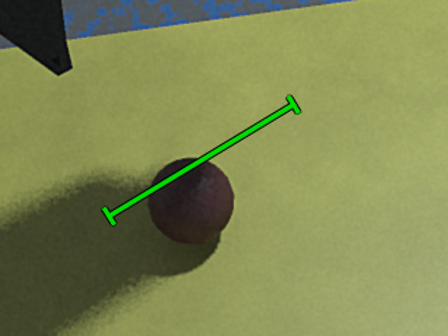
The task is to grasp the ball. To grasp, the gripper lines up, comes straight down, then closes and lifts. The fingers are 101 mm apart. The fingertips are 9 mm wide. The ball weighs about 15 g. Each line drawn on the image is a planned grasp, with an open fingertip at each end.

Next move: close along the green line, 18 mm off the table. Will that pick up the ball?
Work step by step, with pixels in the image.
Open fingertips: [109, 216] and [293, 104]
Way in: clear.
The fingers overlap it by 14 mm from their tips.
They only catch its edge, so the first finger pushes it aside.
Answer: No
